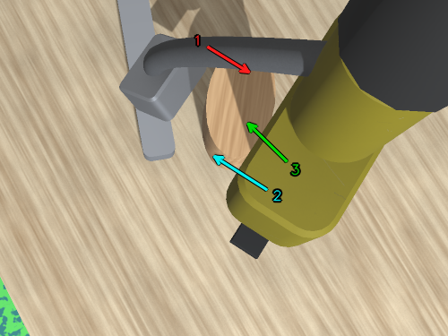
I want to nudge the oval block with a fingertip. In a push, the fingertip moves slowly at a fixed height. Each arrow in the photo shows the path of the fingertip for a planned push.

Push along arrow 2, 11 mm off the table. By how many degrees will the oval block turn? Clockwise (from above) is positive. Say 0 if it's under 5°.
22
